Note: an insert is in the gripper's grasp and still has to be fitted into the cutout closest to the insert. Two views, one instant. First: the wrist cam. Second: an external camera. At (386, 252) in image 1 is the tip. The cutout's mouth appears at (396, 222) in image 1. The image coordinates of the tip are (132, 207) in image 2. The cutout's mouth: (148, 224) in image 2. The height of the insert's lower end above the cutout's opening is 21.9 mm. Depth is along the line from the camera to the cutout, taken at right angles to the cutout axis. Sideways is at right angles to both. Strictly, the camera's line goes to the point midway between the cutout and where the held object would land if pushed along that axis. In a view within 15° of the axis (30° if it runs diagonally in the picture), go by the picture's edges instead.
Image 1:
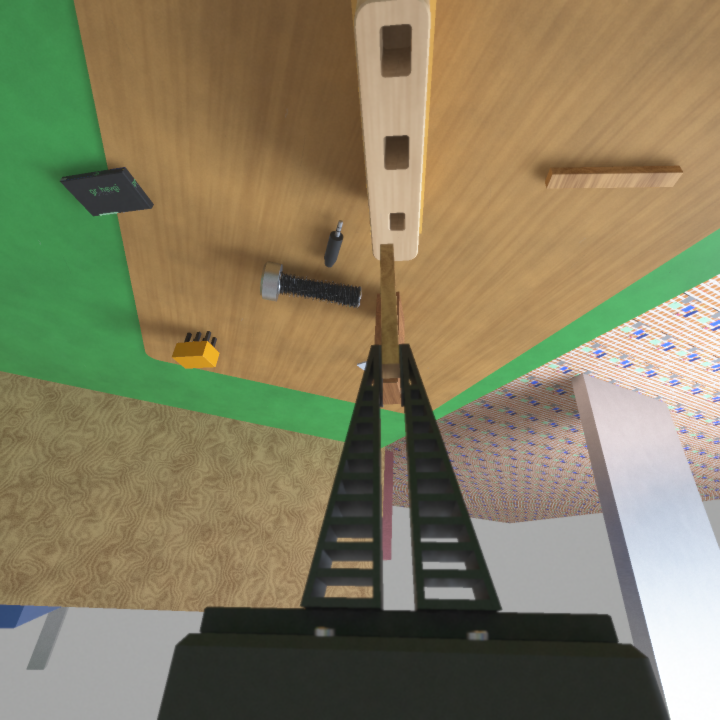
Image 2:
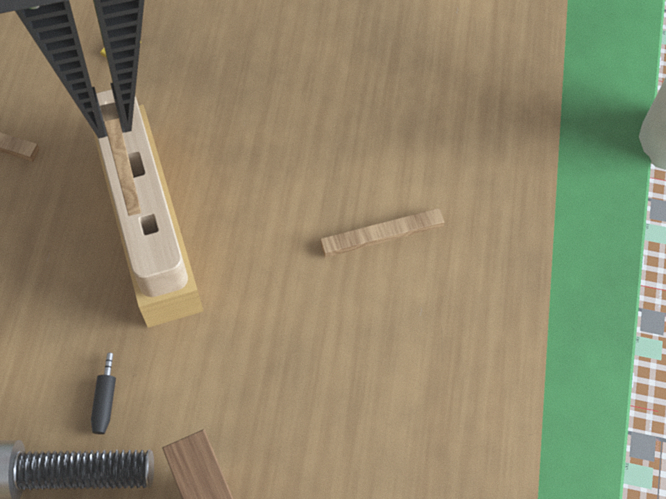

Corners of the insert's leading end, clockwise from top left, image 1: (379, 244), (393, 243), (393, 259), (380, 260)
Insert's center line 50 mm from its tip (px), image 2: (117, 144)
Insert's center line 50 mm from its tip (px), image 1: (389, 326)
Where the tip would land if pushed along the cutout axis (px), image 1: (388, 222)
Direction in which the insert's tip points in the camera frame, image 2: [-0.03, 0.54, 0.84]
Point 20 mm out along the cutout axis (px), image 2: (142, 206)
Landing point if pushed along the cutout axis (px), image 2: (140, 226)

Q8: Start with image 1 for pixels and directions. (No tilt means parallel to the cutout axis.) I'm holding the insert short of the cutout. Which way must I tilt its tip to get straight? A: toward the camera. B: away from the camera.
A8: A

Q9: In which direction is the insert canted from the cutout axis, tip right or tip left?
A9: Left

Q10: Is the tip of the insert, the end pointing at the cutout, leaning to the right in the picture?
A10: No
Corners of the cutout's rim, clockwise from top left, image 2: (138, 217), (153, 213), (158, 231), (143, 235)

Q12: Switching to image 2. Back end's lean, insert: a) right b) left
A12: a

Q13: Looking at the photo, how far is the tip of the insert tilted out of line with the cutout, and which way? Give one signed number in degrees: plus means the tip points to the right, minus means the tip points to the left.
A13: -4°
